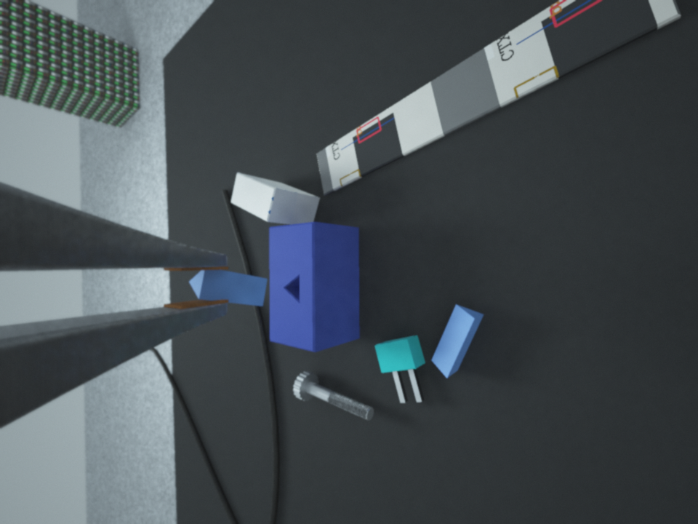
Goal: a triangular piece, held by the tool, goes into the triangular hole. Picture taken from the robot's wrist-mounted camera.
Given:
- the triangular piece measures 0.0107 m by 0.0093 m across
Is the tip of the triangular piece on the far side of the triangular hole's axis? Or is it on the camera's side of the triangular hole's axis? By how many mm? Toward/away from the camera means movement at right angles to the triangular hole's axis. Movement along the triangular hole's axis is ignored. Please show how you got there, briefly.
Tip at (260, 291), triangular hole at (293, 288)
Gap along the axis ≈ 18.6 mm
Pushed straight in, it lands at (295, 288)
Its miss has a component of 2.0 px towards the camera
Scale that way ≈ 1.52 px/mm
Offset = 2.0 / 1.52 = 1.3 mm
Answer: camera's side, 1.3 mm

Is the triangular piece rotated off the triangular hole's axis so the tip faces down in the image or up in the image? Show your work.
Tip at (260, 291)
20 mm back along its center line: (212, 284)
If it were straight, that would be at (211, 296)
The difference has a component of 11.5 px up in the image
At about 2.9 px/mm, that's 11.5 / 2.9 = 4.0 mm
Its back end leans asin(4.0 / 20) = 12° that way, so its tip points down in the image
Answer: down

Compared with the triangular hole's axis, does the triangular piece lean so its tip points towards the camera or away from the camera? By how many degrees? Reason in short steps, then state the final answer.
If it were straight, the triangular piece would be seen about 55° from end-on
It's seen about 54° from end-on
Its back end leans 55 - 54 = 1° towards the camera, so its tip points away from the camera
Answer: away, 1°
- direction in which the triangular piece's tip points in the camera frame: [0.62, 0.20, 0.76]
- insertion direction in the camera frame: [0.63, 0.00, 0.77]
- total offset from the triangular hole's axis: 1.3 mm
